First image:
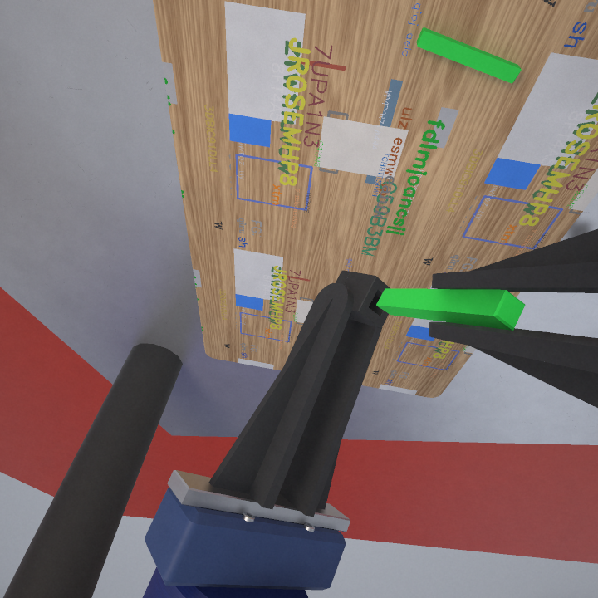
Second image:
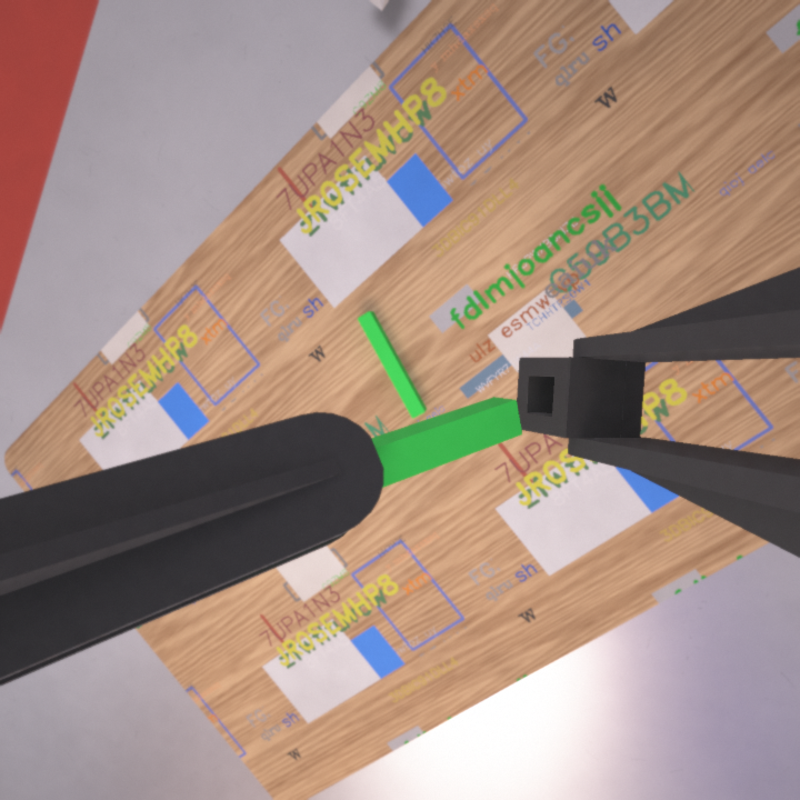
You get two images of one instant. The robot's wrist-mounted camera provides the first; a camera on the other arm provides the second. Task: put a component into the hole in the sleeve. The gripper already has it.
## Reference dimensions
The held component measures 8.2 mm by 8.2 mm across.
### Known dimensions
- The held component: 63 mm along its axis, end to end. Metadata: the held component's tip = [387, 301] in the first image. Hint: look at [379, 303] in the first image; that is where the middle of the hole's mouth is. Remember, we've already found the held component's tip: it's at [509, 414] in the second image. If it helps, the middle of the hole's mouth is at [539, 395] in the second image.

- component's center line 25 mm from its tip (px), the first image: [423, 304]
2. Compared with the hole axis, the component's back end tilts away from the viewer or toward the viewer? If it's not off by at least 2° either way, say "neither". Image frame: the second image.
neither
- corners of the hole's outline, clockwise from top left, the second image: [528, 375], [554, 376], [551, 416], [526, 412]
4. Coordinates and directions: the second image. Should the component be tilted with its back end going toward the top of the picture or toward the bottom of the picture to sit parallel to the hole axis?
up
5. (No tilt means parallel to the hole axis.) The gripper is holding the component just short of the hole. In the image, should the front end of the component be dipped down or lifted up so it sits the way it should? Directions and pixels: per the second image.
down
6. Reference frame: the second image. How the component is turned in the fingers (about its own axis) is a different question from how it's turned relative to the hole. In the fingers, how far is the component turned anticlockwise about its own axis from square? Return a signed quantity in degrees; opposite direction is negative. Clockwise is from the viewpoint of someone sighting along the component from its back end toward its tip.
-28
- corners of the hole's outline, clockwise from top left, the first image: [377, 289], [389, 298], [380, 316], [368, 307]
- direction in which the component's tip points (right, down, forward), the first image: [-0.31, -0.03, 0.95]
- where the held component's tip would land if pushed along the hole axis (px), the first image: [373, 298]
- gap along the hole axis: 8.5 mm
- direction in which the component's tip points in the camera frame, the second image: [0.88, -0.27, 0.39]
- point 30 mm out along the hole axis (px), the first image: [434, 316]
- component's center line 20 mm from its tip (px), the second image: [436, 440]
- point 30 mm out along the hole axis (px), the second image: [428, 391]
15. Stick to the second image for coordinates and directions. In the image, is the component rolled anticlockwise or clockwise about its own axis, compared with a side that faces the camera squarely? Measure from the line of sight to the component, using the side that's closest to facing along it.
clockwise
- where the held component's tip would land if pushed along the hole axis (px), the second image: [538, 415]
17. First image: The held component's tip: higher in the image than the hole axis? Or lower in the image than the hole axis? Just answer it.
higher
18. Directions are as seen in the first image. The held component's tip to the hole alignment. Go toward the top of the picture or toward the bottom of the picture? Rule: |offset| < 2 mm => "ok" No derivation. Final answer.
ok
